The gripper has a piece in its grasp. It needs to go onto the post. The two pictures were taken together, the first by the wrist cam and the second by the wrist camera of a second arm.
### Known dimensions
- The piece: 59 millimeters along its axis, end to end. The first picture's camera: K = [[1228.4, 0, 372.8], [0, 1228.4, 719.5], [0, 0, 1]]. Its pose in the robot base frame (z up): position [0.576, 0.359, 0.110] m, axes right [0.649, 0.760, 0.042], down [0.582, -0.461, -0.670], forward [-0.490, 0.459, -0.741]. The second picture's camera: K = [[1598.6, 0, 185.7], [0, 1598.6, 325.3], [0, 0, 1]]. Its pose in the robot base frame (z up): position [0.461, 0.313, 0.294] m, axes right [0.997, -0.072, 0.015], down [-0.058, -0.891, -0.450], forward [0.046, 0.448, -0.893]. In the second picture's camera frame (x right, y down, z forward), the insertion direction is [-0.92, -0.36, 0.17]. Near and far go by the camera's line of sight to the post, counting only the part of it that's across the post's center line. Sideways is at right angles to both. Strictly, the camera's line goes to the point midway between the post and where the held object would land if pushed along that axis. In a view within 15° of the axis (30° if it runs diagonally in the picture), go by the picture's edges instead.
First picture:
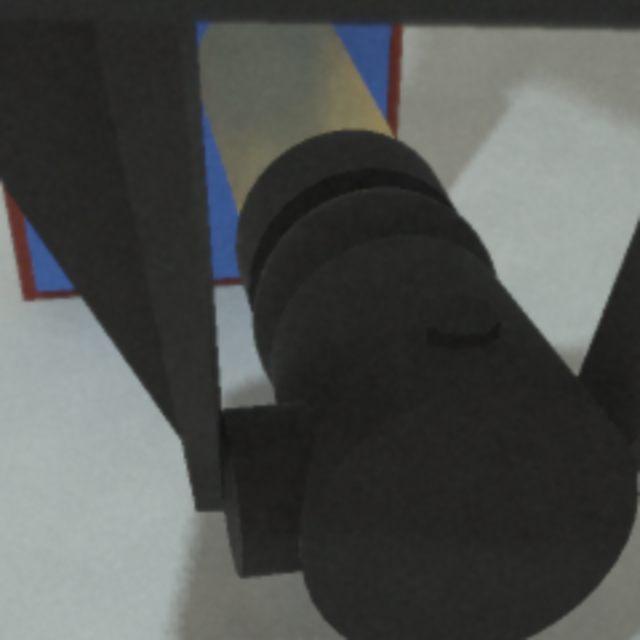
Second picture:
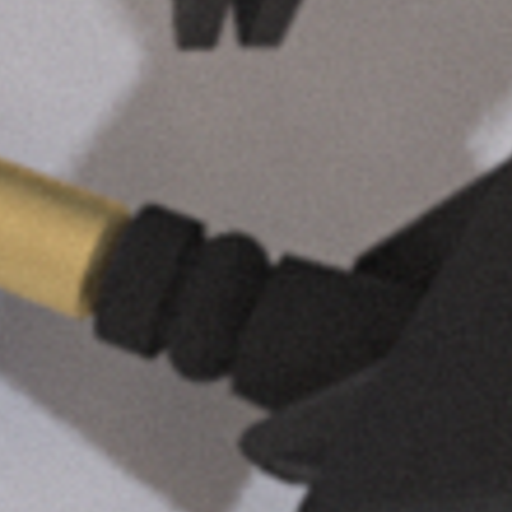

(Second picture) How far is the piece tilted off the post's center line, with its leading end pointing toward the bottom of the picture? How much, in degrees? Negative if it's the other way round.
0
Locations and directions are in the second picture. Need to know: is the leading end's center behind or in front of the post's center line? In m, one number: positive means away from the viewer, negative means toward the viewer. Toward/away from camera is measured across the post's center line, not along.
0.000
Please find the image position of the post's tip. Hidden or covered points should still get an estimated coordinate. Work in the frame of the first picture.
[339, 229]
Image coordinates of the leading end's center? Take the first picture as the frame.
[343, 240]
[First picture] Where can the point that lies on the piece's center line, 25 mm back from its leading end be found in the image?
[389, 346]
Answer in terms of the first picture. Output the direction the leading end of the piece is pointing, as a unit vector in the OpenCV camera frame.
[-0.22, -0.73, 0.65]
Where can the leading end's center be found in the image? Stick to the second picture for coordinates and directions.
[124, 270]
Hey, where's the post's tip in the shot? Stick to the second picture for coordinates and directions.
[111, 265]
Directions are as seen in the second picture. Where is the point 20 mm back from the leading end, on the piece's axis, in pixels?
[225, 310]
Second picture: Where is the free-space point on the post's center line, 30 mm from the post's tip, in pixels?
[262, 324]
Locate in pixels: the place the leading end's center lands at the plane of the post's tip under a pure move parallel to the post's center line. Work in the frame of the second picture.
[111, 265]
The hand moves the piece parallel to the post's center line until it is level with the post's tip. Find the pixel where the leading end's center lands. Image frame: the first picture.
[339, 230]
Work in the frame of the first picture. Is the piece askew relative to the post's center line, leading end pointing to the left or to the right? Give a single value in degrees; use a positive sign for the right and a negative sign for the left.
0
